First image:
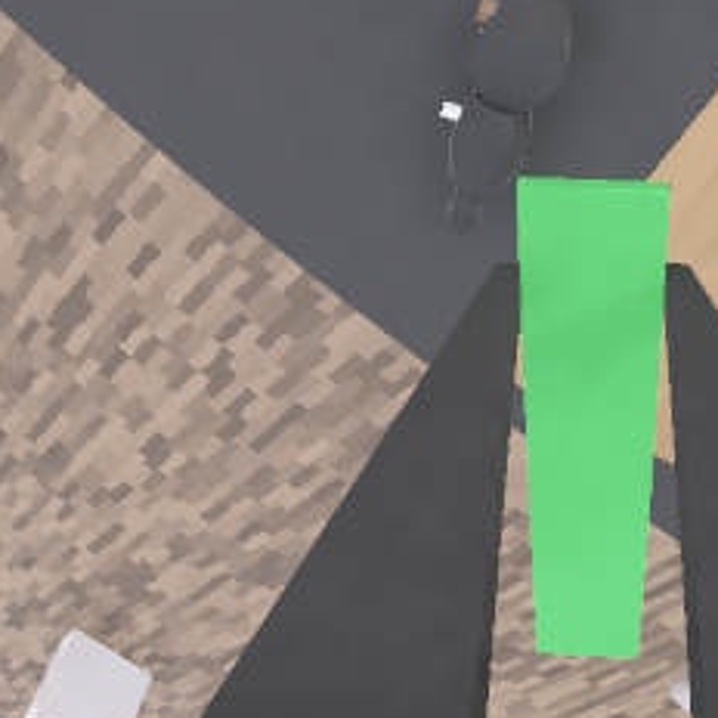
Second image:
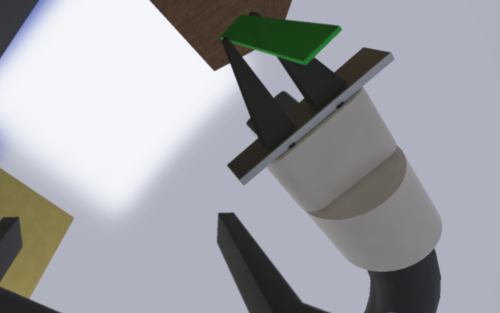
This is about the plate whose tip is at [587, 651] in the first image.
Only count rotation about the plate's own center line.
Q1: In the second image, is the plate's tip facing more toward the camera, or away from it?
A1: Toward
